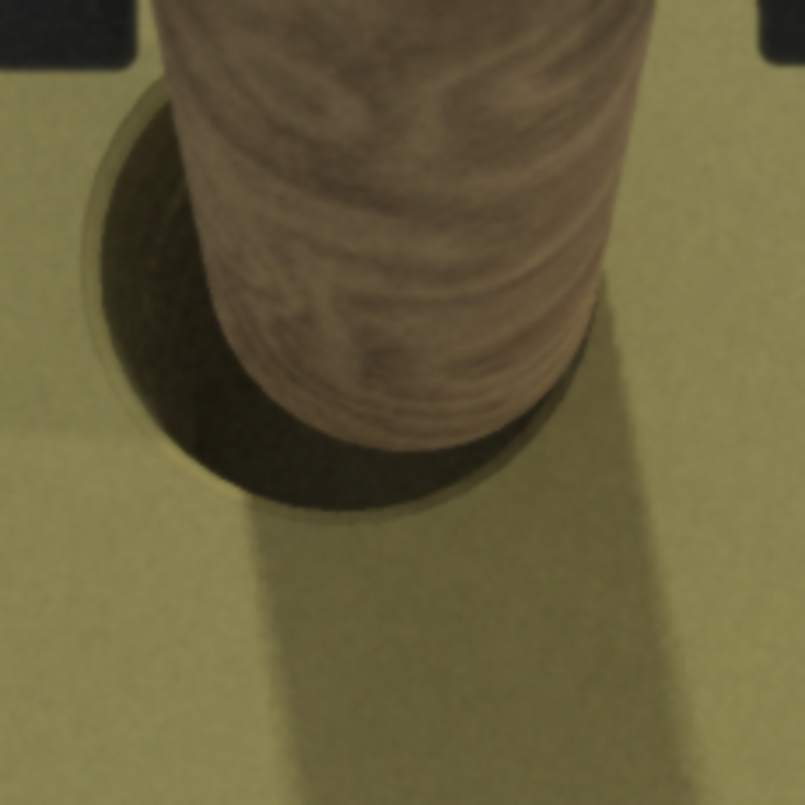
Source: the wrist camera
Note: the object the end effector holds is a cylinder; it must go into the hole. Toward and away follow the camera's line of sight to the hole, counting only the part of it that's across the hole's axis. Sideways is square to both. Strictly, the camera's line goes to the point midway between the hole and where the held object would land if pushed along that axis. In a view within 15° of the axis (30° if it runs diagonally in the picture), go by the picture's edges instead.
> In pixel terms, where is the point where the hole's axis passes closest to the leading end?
[337, 258]
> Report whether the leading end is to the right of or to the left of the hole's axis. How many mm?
2.8 mm right
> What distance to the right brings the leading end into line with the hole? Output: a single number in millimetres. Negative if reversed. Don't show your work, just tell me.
-2.8
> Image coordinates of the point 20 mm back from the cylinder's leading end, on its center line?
[403, 111]
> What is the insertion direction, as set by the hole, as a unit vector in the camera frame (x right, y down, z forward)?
[-0.01, -0.01, 1.00]
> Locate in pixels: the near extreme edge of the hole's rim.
[427, 492]
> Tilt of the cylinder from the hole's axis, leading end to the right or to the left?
Left
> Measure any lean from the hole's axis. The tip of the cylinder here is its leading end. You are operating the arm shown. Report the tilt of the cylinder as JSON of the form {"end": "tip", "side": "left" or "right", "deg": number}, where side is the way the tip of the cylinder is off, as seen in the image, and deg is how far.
{"end": "tip", "side": "left", "deg": 5}
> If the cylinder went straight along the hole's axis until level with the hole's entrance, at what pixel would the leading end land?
[405, 261]
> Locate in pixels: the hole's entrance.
[339, 264]
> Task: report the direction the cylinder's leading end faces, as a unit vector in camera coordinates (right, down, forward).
[-0.11, -0.01, 0.99]
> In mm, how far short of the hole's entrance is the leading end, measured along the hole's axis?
1.0 mm
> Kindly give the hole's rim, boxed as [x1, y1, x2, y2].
[97, 21, 582, 507]
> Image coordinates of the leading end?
[403, 255]
